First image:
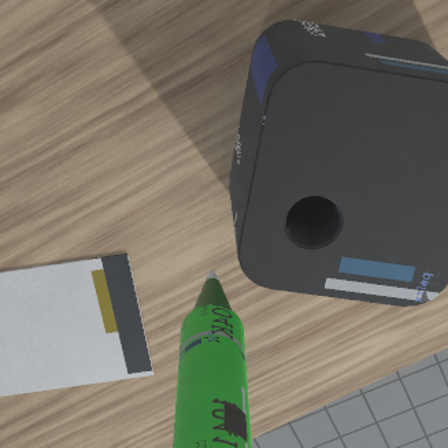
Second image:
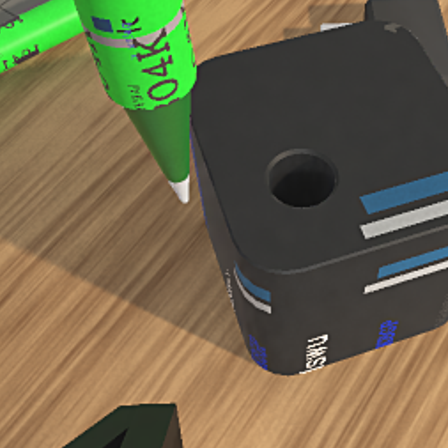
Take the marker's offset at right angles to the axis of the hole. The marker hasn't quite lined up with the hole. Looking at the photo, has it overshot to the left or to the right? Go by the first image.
It has overshot to the left.

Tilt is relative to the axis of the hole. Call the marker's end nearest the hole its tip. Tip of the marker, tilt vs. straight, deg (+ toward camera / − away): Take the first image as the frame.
-2°

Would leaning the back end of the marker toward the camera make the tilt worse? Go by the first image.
Yes

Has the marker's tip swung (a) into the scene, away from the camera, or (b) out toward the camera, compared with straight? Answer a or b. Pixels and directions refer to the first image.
a
